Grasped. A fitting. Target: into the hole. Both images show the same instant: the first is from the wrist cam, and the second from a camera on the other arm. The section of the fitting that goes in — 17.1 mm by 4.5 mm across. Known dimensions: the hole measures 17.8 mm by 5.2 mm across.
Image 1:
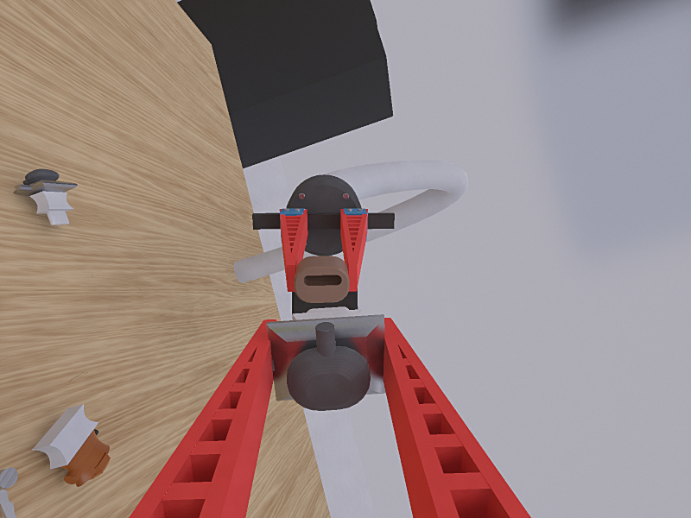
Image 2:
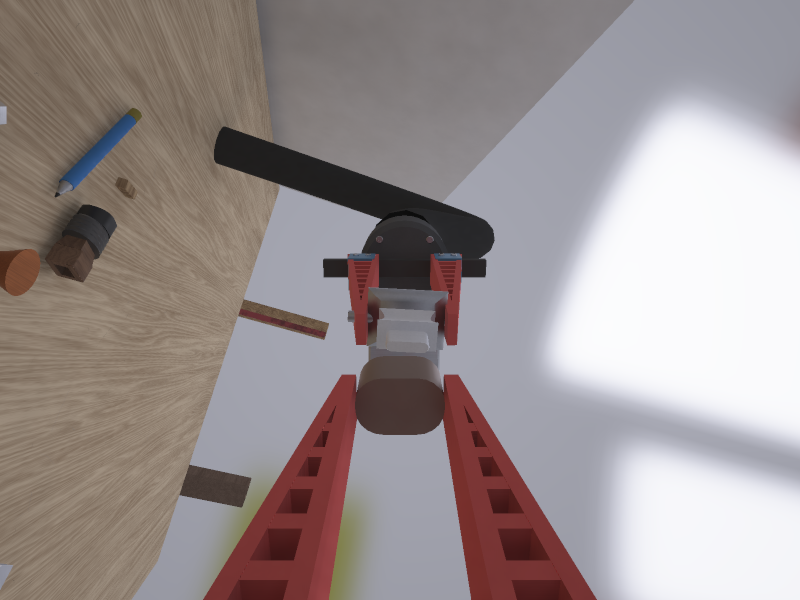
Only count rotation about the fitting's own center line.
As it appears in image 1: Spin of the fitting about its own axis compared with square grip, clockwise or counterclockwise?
counterclockwise
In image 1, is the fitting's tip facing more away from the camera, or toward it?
away
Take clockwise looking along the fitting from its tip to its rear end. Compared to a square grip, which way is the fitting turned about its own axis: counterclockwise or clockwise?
clockwise
